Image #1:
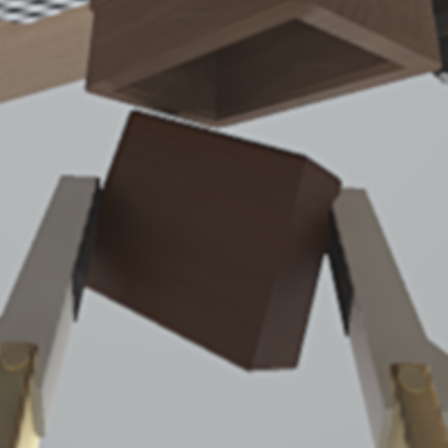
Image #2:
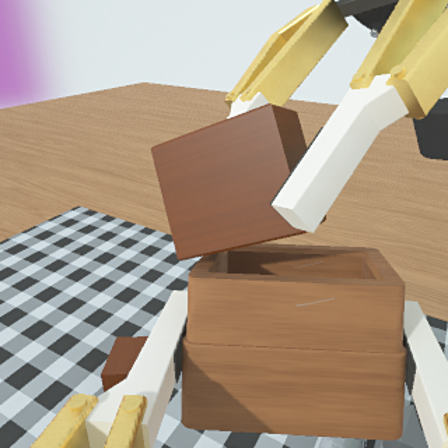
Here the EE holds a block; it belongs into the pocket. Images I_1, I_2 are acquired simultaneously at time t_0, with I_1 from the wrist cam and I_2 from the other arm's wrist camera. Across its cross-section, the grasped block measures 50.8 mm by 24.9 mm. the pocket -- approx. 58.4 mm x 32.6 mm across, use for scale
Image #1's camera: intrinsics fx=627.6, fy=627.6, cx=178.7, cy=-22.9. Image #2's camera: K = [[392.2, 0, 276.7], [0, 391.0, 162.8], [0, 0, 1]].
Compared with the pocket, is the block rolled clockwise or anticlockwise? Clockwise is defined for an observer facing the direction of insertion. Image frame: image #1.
Clockwise
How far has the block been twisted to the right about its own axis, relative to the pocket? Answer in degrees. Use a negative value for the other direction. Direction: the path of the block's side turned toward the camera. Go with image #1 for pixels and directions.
+20.2
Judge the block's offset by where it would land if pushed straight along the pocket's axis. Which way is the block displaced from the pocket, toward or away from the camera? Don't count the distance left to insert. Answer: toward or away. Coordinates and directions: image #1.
away
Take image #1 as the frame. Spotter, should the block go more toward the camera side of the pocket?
Yes
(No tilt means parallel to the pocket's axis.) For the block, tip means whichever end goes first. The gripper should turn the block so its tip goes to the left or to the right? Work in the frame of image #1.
So the tip goes to the left.
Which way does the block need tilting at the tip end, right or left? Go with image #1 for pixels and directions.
Left
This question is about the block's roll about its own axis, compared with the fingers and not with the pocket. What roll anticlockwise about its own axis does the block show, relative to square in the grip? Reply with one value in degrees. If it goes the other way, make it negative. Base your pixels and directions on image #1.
+30.4
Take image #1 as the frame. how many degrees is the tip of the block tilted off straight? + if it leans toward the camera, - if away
+7.7°
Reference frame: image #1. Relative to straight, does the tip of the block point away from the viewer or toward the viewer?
toward
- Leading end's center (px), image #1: (233, 141)
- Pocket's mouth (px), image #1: (247, 80)
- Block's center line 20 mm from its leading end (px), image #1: (209, 221)
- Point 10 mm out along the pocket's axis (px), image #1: (247, 122)
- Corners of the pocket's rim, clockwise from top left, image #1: (120, 91), (295, 23), (395, 67), (215, 119)
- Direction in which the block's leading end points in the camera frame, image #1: [0.32, -0.89, 0.32]
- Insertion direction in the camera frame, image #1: [0.05, -0.87, 0.48]
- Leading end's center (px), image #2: (253, 241)
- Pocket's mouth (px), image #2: (295, 260)
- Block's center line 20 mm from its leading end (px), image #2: (240, 188)
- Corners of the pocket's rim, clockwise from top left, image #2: (228, 246), (362, 251), (379, 277), (213, 270)
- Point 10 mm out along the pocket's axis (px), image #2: (296, 235)
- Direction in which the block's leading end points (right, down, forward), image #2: [0.26, 0.96, -0.08]
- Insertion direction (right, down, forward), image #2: [-0.03, 1.00, 0.05]
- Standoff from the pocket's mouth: 9.8 mm
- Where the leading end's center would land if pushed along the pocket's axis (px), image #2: (253, 267)
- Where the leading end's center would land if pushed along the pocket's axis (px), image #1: (233, 104)
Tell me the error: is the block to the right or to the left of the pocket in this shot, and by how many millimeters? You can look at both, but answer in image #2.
To the left, 15.9 millimeters
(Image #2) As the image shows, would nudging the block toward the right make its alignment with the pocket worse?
No
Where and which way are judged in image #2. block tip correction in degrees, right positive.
-16.9
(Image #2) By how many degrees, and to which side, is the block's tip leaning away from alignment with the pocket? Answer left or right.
16.9 degrees, right
